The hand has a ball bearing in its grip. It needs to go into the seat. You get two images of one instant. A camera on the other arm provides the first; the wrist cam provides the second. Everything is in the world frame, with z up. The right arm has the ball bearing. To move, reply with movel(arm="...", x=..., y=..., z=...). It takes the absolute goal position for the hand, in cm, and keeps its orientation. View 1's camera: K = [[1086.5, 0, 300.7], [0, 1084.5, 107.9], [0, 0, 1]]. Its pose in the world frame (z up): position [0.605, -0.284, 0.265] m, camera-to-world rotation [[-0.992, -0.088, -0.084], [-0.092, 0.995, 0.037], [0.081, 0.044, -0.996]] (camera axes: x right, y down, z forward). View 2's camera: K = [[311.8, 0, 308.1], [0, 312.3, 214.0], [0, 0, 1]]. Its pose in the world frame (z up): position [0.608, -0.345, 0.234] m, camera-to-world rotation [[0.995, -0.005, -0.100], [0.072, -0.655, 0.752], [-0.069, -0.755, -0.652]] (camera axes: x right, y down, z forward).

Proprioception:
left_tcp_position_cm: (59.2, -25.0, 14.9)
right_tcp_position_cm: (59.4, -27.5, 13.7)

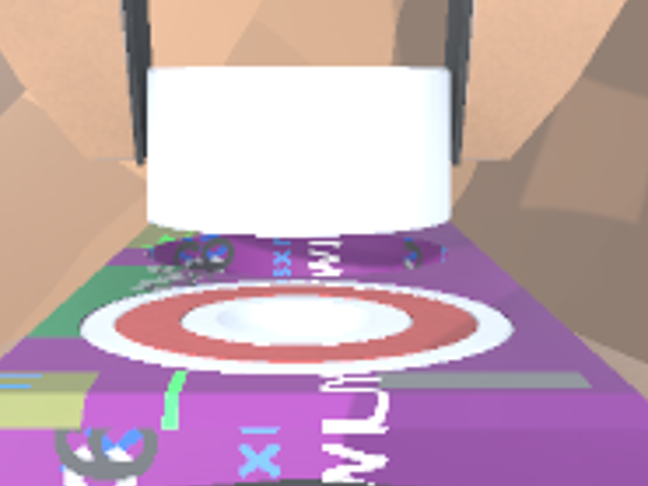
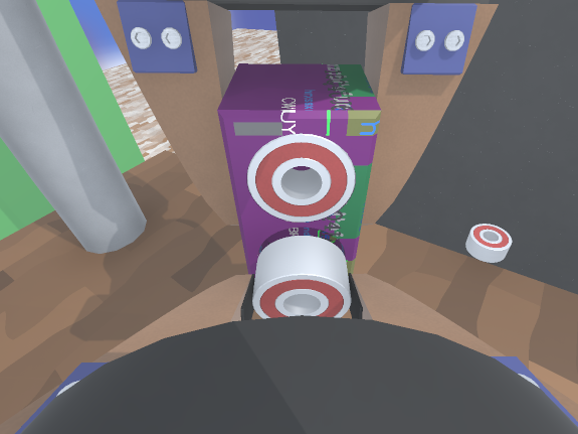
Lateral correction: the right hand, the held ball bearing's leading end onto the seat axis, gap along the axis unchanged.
movel(arm="right", x=59.4, y=-27.5, z=13.7)
